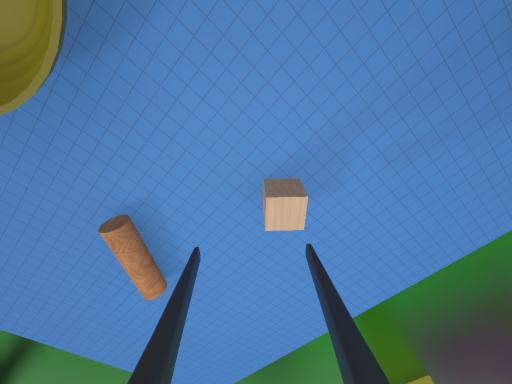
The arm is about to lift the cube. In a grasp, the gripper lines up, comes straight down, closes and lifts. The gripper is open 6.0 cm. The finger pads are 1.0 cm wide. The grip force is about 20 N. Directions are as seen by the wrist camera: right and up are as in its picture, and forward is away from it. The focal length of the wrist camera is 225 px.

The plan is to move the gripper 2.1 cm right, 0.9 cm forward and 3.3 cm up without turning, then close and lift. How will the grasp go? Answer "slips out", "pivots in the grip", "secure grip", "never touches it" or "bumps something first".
secure grip

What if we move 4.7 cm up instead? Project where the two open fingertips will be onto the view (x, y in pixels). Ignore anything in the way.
(199, 169) and (305, 166)
